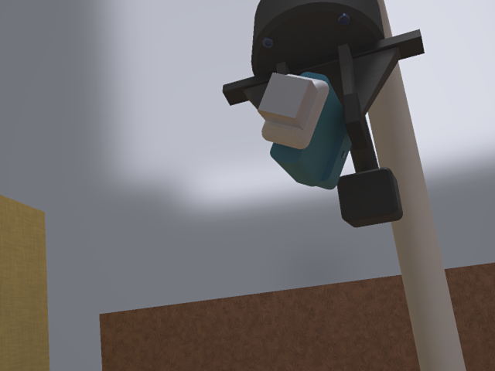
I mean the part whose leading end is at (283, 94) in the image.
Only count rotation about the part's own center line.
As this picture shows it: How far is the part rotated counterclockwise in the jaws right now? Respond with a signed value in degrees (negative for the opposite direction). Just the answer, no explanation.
-28.1
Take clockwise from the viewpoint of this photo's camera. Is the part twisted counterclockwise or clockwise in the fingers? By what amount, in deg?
clockwise, 28.1°
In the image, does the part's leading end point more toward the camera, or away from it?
toward
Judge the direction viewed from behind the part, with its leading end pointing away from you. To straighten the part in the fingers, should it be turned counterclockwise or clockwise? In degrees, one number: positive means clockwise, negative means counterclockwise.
28.1
